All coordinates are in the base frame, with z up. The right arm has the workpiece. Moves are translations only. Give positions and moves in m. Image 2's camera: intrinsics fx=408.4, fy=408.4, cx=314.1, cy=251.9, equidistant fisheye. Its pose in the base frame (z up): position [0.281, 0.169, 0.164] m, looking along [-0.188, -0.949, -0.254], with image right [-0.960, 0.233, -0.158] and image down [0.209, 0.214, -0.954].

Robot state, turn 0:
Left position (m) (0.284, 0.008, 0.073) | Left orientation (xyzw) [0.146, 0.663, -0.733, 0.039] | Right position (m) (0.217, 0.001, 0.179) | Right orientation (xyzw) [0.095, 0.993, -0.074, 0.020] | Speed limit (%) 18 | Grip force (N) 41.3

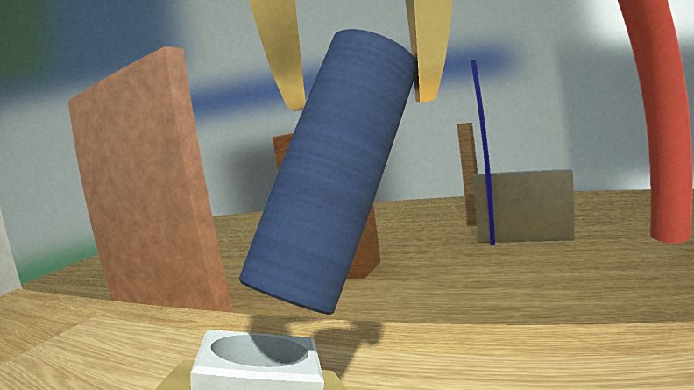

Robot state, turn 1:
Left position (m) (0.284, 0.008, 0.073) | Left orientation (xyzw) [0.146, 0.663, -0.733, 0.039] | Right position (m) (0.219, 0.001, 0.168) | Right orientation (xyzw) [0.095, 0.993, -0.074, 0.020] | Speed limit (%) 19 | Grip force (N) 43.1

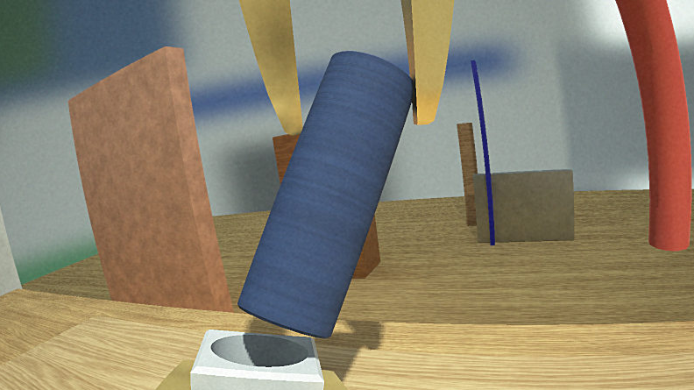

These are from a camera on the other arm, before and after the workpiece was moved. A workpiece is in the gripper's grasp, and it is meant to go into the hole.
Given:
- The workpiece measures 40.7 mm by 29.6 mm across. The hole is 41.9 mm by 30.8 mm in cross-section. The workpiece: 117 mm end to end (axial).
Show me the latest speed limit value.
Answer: 19%
